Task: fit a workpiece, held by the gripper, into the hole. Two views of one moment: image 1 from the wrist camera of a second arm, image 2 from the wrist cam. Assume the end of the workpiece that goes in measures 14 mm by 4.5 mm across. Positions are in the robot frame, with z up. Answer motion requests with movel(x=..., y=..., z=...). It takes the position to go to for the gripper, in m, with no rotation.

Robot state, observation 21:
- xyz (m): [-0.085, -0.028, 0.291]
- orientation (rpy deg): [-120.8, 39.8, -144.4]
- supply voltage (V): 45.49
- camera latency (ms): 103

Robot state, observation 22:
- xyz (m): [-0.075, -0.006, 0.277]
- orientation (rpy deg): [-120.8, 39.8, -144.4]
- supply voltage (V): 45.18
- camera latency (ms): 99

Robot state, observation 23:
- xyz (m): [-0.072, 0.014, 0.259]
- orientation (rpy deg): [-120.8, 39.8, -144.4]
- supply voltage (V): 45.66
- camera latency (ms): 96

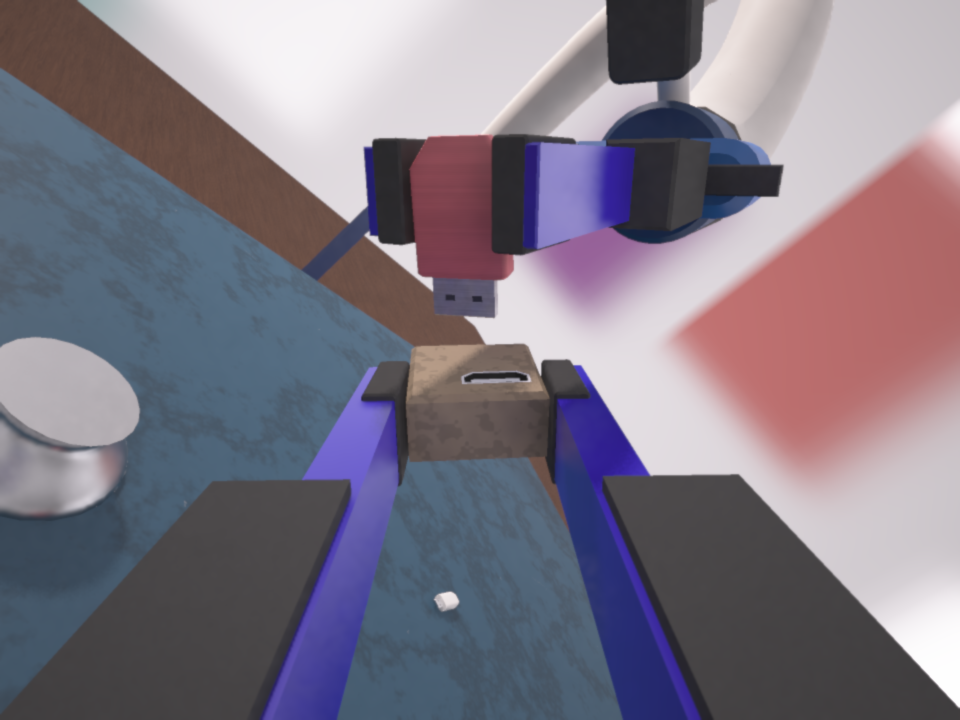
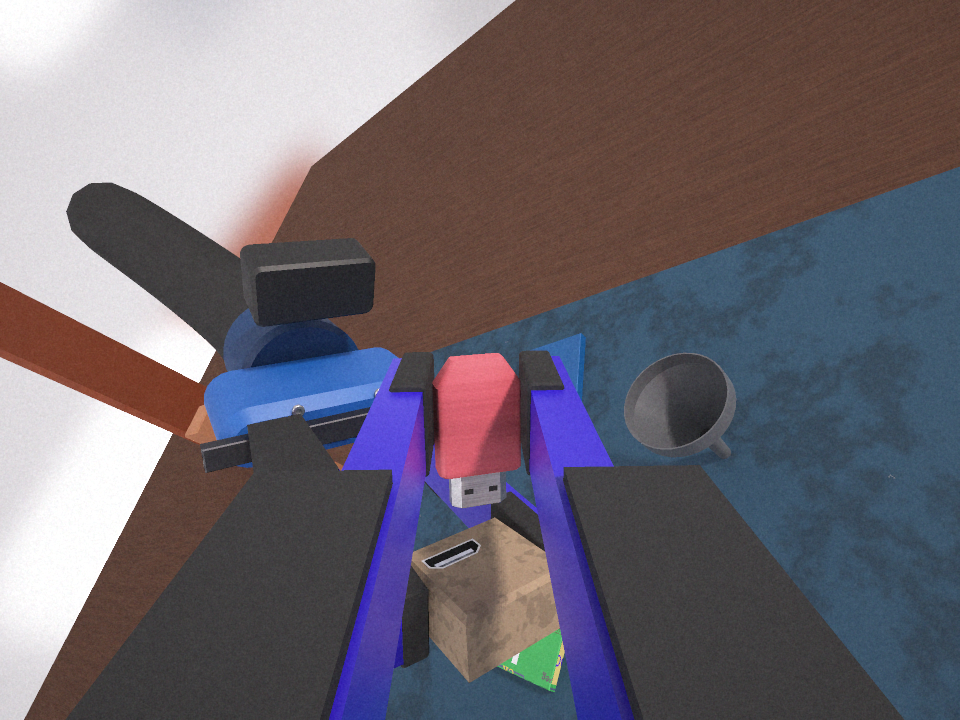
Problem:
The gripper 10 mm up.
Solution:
movel(x=-0.072, y=0.014, z=0.269)
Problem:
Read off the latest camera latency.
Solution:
96 ms
